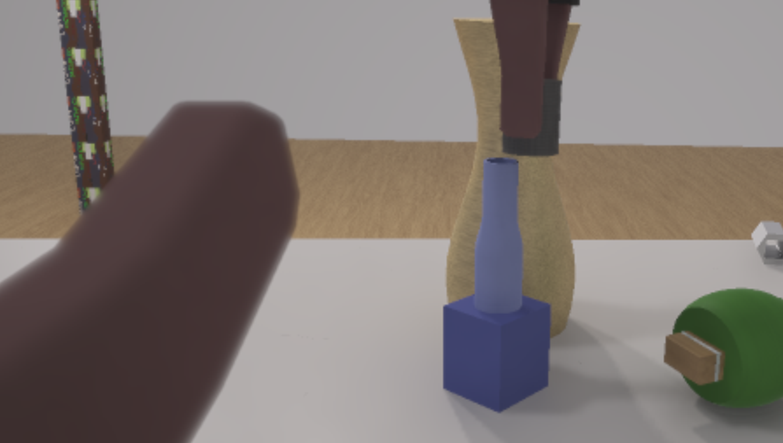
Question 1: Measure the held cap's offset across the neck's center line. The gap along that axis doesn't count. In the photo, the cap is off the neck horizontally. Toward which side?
The right side
